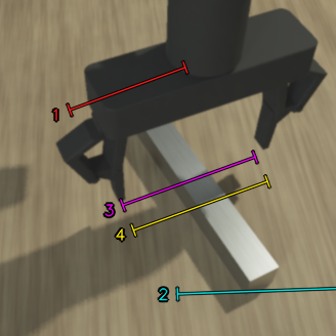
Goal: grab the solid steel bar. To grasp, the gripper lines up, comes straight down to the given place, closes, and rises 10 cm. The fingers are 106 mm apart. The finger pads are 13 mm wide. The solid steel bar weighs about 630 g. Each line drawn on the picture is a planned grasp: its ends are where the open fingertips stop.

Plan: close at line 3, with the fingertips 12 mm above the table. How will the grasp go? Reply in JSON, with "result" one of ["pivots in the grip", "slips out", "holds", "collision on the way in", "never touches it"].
{"result": "holds"}
